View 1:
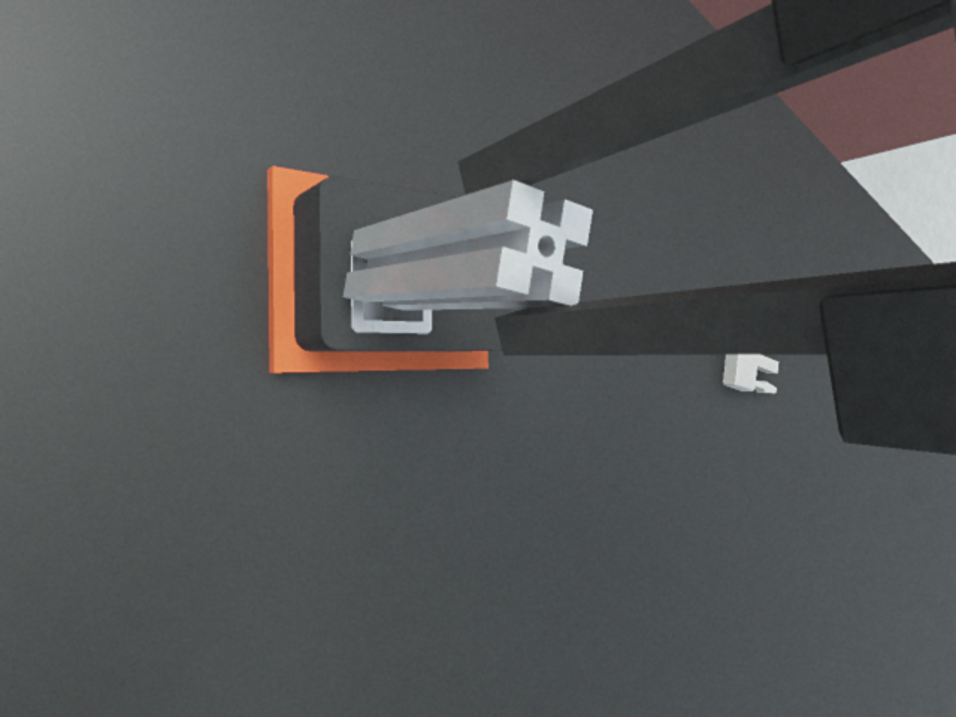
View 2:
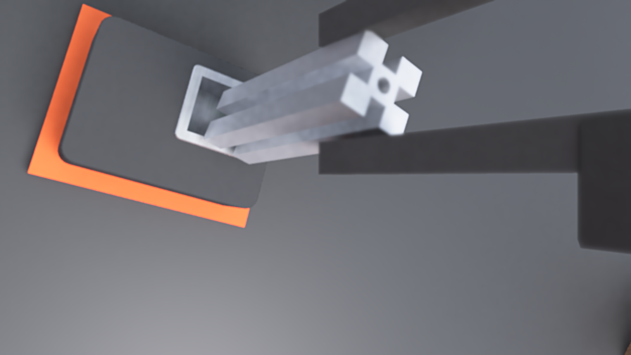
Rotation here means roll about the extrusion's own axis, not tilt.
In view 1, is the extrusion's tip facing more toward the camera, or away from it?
away

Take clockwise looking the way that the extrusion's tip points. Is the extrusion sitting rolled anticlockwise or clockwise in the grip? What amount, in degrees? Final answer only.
clockwise, 25°

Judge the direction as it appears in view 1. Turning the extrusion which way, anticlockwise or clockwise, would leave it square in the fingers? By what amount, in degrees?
anticlockwise, 25°

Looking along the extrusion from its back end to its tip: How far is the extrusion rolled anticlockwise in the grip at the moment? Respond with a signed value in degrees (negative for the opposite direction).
-25
